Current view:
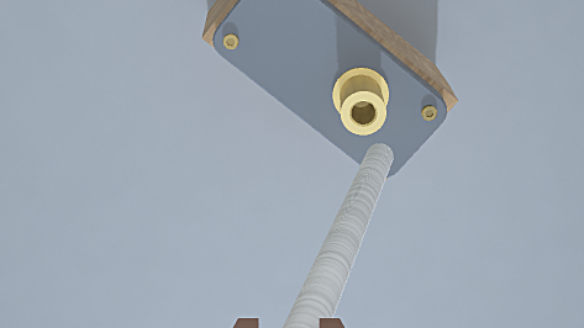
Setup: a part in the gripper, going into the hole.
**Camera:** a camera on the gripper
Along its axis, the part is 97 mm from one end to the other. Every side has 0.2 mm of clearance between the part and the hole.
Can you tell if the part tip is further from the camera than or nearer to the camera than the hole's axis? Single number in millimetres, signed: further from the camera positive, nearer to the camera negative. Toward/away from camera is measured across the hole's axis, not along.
0.8

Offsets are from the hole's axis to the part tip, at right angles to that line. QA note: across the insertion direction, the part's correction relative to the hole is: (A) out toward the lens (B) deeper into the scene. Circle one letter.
A

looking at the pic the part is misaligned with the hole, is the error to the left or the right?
to the right

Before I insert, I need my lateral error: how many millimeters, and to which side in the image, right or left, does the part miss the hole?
2.3 mm, right

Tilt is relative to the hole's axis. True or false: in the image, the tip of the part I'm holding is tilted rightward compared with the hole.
True

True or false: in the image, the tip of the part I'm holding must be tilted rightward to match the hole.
False

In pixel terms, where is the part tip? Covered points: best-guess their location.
(379, 156)

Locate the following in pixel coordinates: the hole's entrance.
(363, 113)

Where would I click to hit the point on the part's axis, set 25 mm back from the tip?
(363, 194)

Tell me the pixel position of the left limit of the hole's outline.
(351, 115)

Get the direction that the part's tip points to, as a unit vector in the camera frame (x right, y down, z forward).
[0.24, -0.33, 0.91]

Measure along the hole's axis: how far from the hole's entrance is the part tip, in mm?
34.7 mm

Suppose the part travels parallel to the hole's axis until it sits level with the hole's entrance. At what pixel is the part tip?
(372, 114)

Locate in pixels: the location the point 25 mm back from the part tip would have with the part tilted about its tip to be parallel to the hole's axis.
(387, 196)
